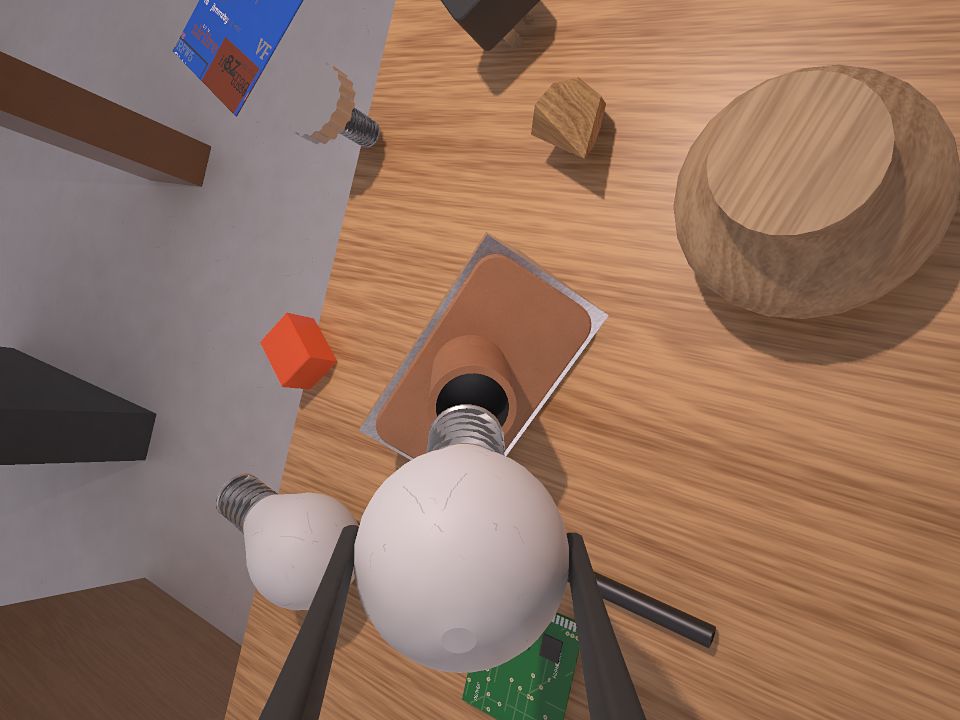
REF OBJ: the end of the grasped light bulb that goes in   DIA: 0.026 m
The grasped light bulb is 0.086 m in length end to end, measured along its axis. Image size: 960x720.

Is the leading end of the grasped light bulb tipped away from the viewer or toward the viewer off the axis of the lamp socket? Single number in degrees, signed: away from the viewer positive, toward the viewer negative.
-7.5
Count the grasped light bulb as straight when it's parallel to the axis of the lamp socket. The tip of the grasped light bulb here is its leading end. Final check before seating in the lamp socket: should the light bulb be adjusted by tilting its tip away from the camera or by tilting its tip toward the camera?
It should be adjusted by tilting its tip 7.5° away from the camera.
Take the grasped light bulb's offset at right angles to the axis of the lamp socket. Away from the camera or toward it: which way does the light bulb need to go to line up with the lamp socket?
toward
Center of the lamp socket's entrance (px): [472, 407]
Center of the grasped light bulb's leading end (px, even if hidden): [466, 435]
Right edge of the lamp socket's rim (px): [508, 405]
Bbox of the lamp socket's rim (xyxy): [436, 373, 508, 441]
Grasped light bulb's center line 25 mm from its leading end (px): [464, 478]
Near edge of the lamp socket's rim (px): [470, 373]
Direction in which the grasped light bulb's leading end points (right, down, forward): [0.00, -0.42, 0.91]
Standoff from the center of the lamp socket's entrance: 0.0175 m
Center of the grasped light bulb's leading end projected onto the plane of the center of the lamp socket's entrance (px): [465, 415]
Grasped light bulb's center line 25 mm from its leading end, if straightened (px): [467, 468]
